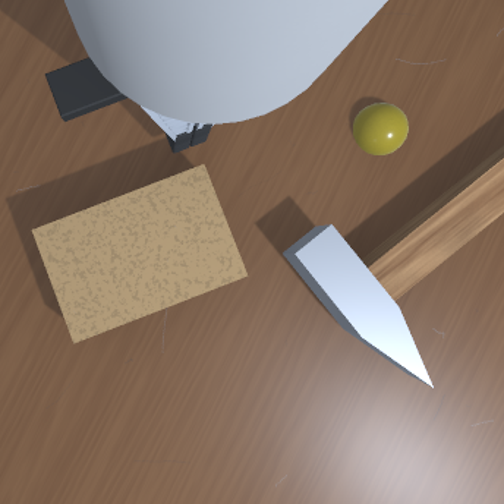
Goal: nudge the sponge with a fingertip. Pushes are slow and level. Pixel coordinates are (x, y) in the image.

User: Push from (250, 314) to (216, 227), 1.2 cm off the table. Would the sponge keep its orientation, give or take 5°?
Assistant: No.
